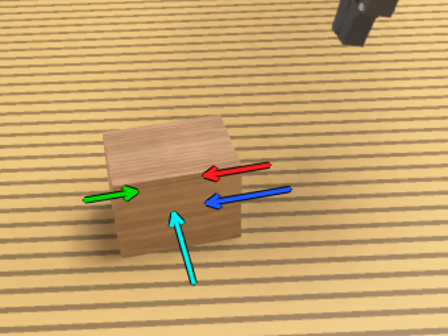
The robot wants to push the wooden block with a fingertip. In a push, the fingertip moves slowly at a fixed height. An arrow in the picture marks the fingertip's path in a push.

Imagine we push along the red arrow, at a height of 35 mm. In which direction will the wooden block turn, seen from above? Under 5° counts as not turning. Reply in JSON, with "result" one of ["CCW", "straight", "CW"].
{"result": "straight"}
